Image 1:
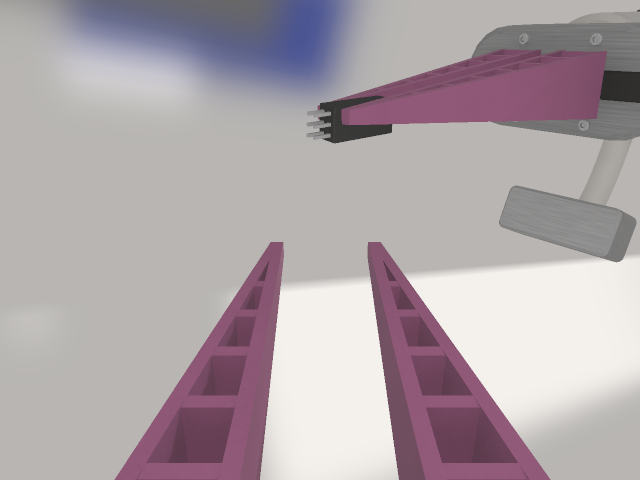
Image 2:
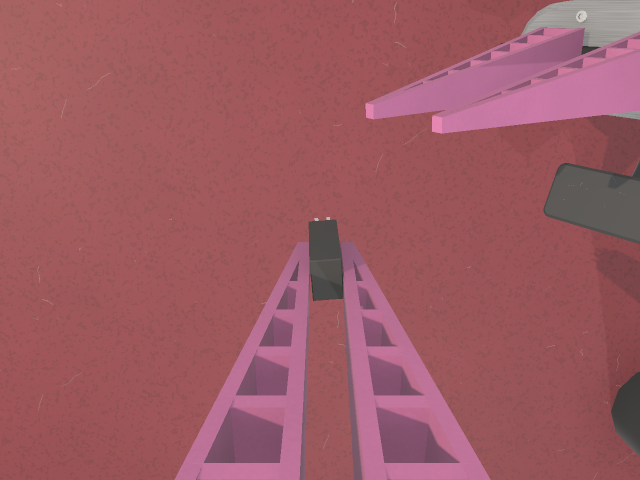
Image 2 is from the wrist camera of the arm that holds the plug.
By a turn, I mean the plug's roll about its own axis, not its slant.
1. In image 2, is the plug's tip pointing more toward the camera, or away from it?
Away
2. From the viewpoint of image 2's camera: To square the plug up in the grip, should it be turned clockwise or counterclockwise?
Clockwise
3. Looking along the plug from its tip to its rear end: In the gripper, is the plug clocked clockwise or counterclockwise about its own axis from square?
Clockwise
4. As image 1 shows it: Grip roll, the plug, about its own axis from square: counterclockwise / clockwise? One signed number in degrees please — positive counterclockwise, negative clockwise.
-4
